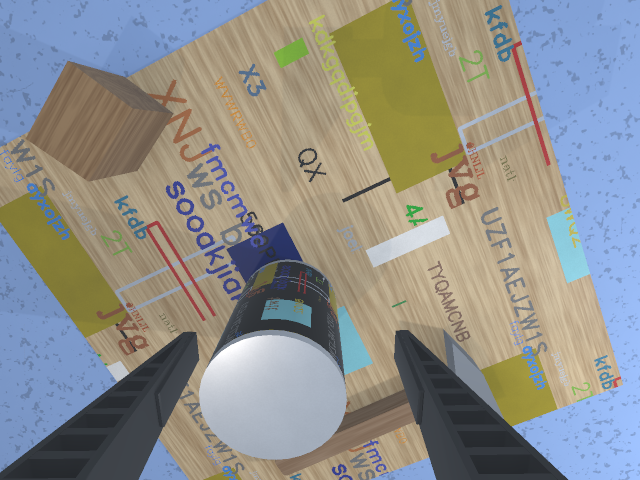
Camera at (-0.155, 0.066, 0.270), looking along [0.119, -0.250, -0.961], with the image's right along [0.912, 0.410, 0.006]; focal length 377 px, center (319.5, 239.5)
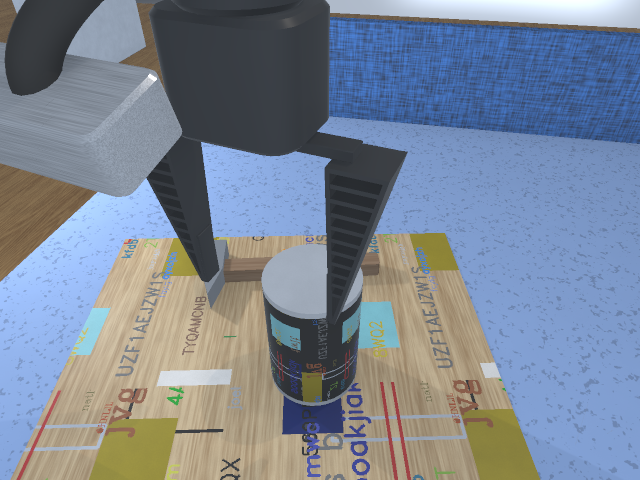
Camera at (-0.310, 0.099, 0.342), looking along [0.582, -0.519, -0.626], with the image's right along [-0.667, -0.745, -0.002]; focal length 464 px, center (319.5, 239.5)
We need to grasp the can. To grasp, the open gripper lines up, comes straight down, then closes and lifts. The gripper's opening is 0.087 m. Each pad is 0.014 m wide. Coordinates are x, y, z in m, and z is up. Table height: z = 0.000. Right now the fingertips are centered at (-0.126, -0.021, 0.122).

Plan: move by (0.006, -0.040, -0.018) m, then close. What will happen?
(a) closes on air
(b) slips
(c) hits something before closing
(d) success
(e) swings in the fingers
d
